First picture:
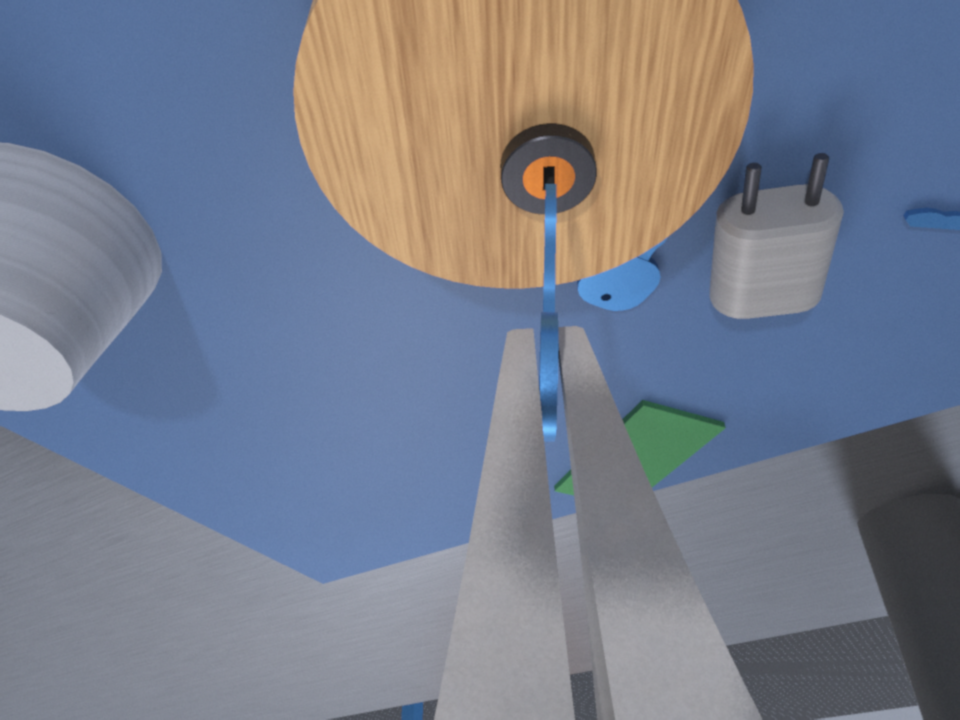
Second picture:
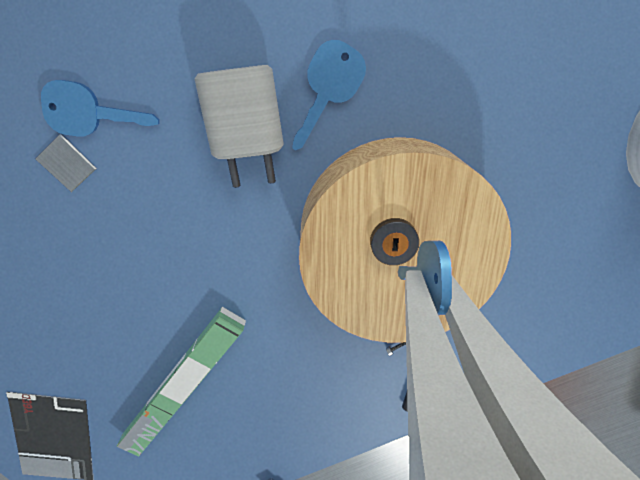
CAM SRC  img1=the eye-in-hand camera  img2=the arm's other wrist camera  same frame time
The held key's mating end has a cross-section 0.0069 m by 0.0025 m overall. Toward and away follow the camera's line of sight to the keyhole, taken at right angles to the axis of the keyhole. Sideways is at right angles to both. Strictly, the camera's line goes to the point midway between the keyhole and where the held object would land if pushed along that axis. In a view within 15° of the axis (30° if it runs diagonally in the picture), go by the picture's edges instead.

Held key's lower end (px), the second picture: [400, 273]
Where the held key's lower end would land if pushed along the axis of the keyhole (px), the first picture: [547, 149]
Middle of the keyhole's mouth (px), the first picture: [548, 178]
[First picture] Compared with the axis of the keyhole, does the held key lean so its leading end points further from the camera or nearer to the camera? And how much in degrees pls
27° nearer
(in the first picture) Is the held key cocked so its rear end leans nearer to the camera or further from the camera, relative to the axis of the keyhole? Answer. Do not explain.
Further
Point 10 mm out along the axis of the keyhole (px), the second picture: [399, 253]
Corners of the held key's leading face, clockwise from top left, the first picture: [545, 183], [556, 183], [556, 187], [545, 187]
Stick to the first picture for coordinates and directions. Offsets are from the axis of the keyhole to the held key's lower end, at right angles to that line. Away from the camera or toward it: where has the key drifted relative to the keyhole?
Toward it
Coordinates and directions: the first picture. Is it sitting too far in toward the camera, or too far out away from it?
Too far in toward the camera
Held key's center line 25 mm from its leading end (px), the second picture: [416, 275]
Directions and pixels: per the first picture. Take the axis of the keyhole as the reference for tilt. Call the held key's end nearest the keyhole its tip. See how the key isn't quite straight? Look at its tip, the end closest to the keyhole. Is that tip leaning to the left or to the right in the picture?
Right
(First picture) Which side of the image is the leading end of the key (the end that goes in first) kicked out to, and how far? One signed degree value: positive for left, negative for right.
-6°
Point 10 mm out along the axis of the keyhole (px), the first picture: [551, 204]
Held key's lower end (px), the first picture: [551, 185]
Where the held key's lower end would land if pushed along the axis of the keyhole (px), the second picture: [395, 259]
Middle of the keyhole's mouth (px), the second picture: [395, 244]
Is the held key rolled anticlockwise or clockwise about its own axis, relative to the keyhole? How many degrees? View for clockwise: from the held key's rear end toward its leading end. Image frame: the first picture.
0°
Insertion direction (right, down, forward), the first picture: [0.00, -0.78, 0.63]
